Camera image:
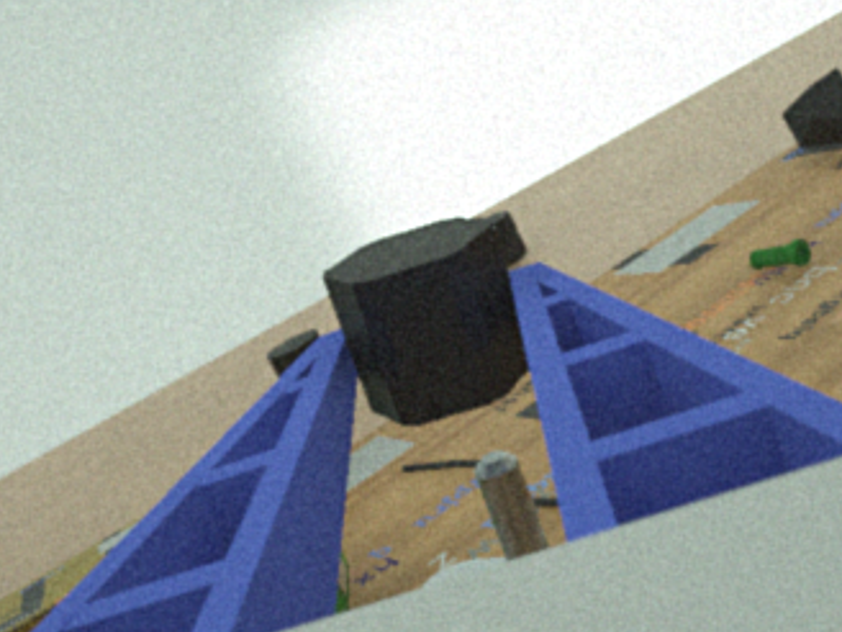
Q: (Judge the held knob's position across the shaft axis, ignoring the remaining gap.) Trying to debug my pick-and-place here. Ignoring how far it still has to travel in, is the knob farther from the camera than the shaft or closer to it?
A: Farther
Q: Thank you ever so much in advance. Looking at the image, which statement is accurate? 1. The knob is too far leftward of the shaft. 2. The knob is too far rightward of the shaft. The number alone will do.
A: 1
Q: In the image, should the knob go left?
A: No
